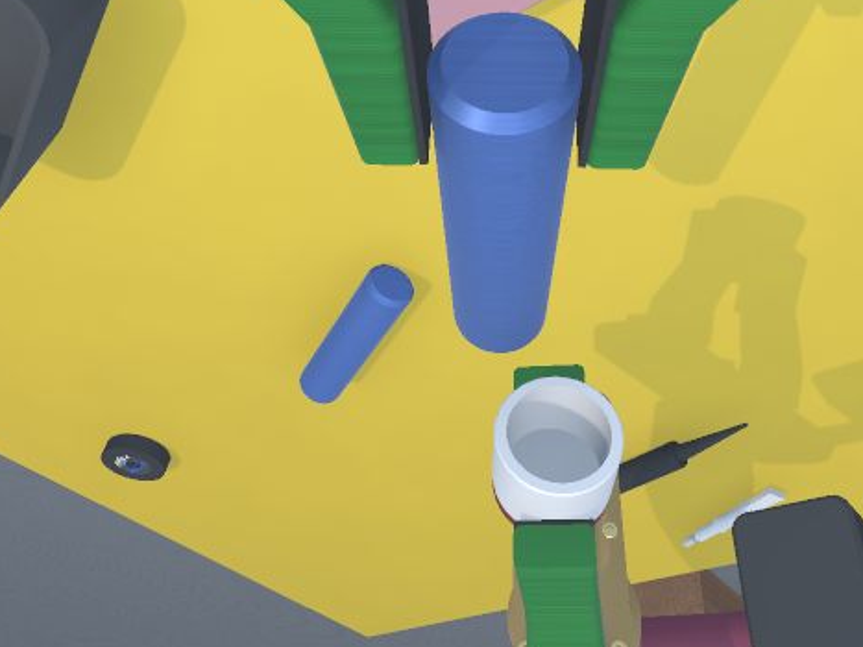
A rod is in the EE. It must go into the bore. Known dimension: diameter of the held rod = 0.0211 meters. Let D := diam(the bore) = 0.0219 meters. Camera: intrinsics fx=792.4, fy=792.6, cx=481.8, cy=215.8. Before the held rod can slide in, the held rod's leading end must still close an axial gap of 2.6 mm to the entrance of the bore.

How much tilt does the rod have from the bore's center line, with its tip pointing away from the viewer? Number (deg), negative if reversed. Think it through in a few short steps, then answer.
If it were straight, the rod would be seen about 36° from end-on
It's seen about 22° from end-on
Its rear end leans 36 - 22 = 14° toward the viewer, so its tip points away from the viewer
Final answer: +14
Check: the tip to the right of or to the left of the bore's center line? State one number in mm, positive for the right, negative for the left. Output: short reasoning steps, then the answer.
Tip at (499, 312), bore at (558, 432)
Gap along the axis ≈ 2.6 mm
Pushed straight in, it lands at (499, 318)
Its miss has a component of 68.8 px to the left
Scale that way ≈ 4.56 px/mm
Offset = 68.8 / 4.56 = 15.1 mm
Final answer: -15.1
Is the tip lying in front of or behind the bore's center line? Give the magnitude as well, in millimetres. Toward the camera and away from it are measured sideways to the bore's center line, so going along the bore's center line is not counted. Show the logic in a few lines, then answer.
Tip at (499, 312), bore at (558, 432)
Gap along the axis ≈ 2.6 mm
Pushed straight in, it lands at (499, 318)
Its miss has a component of 106.9 px away from the viewer
Scale that way ≈ 3.95 px/mm
Offset = 106.9 / 3.95 = 27.1 mm
Final answer: Behind, 27.1 mm
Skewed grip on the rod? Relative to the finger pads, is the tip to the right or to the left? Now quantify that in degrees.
0 degrees
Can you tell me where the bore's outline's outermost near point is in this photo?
(556, 482)
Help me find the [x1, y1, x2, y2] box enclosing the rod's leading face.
[462, 278, 536, 347]
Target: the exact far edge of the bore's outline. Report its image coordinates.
(561, 386)
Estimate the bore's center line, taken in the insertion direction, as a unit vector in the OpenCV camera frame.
[0.00, 0.67, 0.74]
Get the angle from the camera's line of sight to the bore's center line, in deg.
28 degrees
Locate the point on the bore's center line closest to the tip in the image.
(559, 426)
